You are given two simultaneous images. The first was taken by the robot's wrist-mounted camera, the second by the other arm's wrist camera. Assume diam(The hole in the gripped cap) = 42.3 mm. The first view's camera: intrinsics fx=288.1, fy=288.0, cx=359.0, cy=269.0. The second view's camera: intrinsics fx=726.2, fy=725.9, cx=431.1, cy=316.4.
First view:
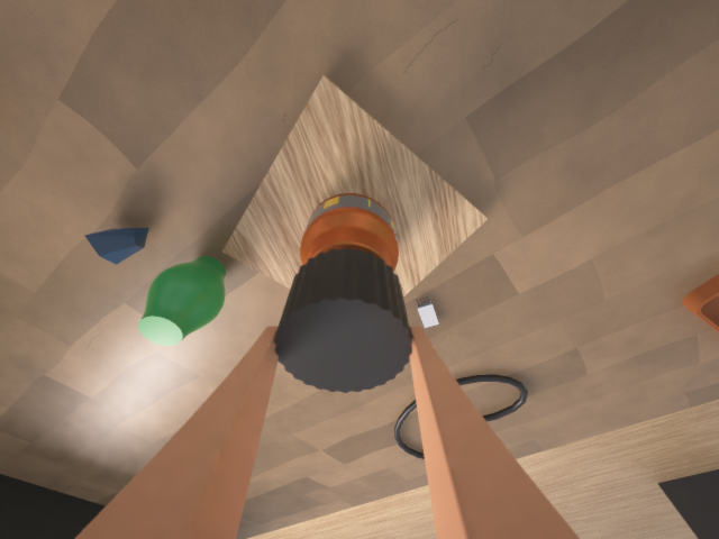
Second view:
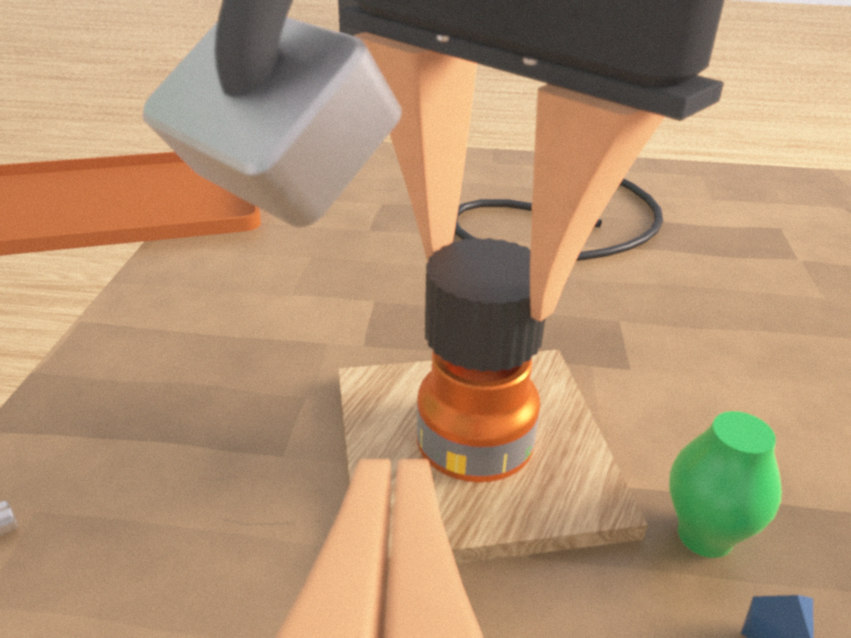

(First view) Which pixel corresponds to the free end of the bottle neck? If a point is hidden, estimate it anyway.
(347, 281)
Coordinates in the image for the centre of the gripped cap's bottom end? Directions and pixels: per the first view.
(346, 295)
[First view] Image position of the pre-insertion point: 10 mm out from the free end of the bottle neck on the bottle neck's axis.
(347, 295)
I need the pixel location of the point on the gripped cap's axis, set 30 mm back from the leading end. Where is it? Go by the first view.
(343, 350)
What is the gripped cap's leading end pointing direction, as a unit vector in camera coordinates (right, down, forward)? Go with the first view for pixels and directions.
[0.00, -0.55, 0.83]
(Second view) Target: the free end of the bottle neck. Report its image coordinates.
(482, 355)
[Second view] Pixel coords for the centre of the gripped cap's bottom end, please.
(483, 334)
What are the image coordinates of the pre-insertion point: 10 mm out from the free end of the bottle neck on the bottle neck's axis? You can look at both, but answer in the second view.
(483, 335)
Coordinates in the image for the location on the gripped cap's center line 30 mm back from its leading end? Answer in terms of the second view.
(488, 269)
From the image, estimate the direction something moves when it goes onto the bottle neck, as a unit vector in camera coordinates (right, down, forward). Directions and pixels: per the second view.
[-0.02, 0.82, 0.58]
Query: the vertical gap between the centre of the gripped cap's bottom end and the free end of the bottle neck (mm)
10.9 mm
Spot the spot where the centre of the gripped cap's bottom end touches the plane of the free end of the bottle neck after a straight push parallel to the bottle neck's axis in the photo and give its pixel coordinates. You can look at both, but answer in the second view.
(481, 356)
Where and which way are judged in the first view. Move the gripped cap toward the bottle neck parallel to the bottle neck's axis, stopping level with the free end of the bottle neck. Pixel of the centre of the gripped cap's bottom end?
(347, 280)
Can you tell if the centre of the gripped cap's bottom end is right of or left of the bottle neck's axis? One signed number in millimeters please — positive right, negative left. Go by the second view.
-0.2
